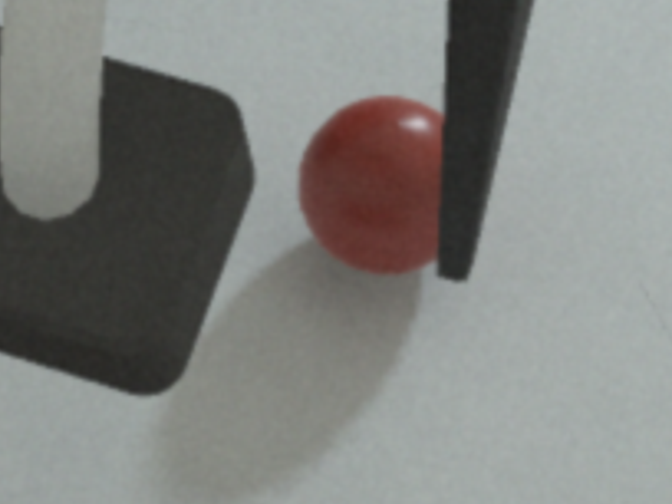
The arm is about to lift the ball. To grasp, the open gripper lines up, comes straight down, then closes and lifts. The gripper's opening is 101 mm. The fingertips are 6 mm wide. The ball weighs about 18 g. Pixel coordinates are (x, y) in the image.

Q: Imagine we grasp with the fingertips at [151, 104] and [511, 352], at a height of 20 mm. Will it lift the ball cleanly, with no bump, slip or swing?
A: No
